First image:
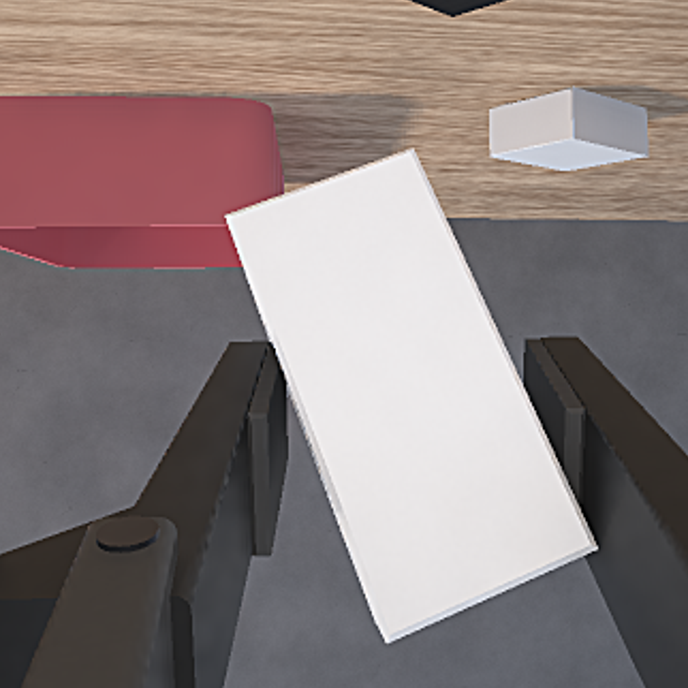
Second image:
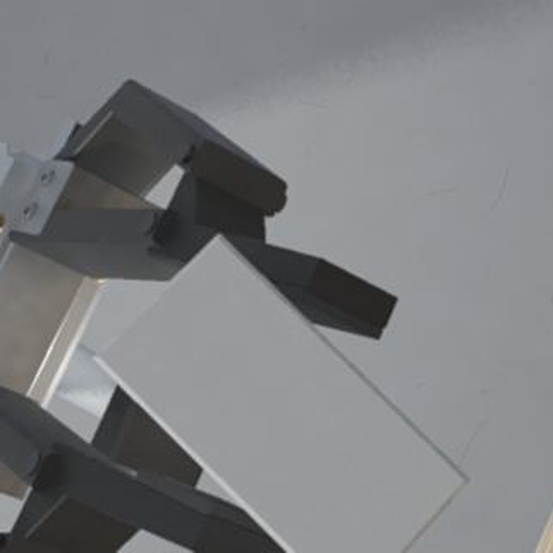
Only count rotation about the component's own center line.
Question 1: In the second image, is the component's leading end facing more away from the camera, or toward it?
Toward
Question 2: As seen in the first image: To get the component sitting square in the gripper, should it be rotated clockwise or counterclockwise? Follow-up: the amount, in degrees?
Clockwise, 21 deg
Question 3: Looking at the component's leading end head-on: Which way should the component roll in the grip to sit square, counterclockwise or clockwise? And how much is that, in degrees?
Counterclockwise, 21 deg
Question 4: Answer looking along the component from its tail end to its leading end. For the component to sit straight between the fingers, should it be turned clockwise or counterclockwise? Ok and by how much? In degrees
Clockwise, 21 deg
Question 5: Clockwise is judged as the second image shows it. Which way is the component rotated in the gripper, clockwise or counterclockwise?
Clockwise
